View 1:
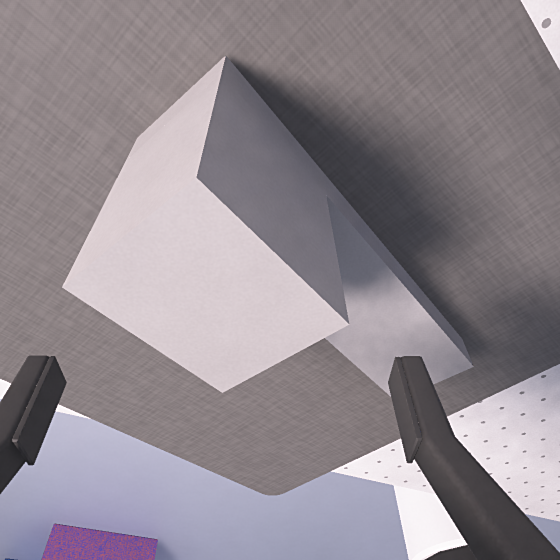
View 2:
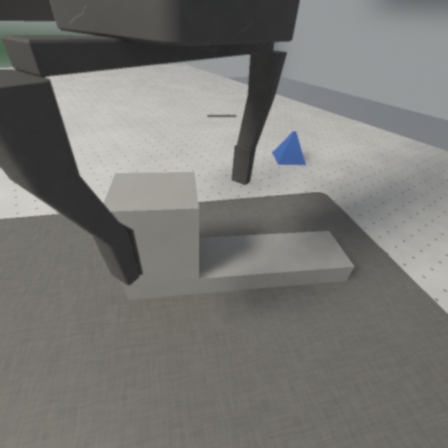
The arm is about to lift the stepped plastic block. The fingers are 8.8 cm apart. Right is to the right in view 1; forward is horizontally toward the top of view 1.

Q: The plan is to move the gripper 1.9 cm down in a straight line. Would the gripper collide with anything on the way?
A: No
